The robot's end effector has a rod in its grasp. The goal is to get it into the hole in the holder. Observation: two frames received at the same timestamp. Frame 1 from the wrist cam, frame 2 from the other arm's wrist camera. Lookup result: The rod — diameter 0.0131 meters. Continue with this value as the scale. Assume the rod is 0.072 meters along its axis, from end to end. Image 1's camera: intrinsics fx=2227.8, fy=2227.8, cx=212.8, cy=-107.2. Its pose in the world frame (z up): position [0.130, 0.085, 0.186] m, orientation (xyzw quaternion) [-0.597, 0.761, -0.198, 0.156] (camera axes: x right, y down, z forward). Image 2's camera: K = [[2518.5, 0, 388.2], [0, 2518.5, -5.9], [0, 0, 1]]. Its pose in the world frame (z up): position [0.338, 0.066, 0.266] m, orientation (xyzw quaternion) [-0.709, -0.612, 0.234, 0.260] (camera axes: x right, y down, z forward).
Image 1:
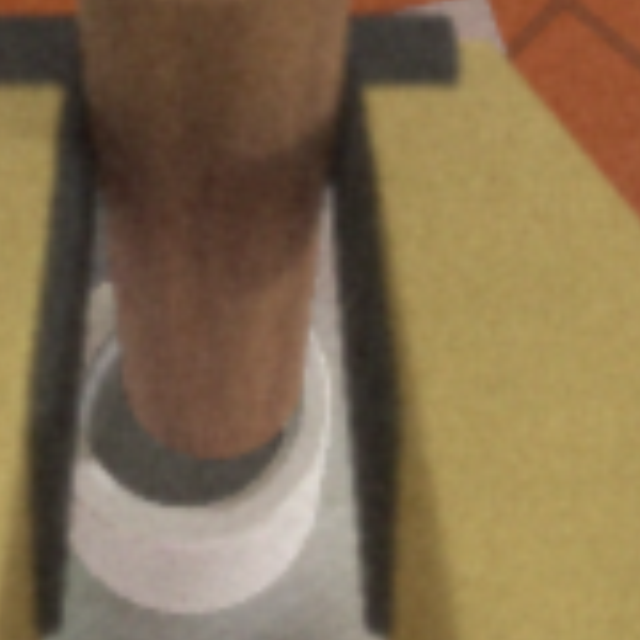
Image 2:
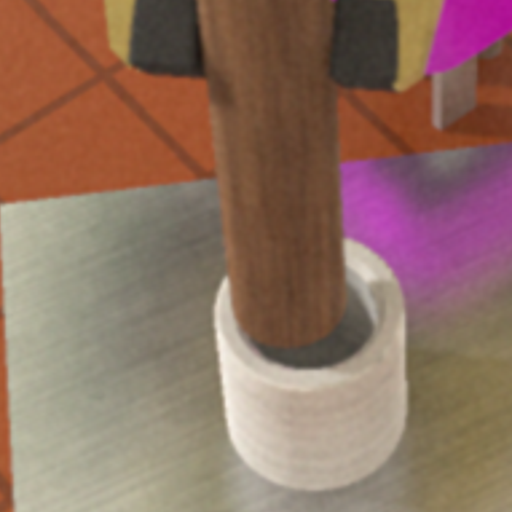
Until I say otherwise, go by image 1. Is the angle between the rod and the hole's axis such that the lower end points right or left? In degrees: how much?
0°

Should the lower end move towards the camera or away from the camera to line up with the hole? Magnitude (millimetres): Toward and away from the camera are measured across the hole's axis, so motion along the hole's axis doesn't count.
towards, 1.2 mm

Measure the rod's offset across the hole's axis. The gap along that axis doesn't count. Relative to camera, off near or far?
Far

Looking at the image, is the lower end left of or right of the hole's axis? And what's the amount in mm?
right, 2.1 mm

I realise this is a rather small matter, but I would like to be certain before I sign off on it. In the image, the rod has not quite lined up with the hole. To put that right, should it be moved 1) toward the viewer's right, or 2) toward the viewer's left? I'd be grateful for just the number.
2
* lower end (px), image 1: [213, 368]
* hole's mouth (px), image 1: [184, 398]
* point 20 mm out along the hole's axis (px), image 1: [181, 309]
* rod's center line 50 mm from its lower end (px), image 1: [213, 80]
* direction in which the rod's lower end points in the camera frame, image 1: [0.00, 0.49, 0.87]
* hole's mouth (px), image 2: [309, 308]
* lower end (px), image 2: [288, 298]
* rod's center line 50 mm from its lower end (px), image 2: [266, 10]
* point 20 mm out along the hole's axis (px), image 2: [302, 204]
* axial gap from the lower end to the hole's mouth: 3.4 mm
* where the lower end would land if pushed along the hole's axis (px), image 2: [290, 315]
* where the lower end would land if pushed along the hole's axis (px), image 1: [213, 382]

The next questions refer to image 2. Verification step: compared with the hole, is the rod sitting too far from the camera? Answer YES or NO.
NO

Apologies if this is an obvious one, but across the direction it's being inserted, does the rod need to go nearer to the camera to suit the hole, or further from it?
further

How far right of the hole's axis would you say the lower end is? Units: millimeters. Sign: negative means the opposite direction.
-2.3

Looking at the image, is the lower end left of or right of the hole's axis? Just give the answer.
left
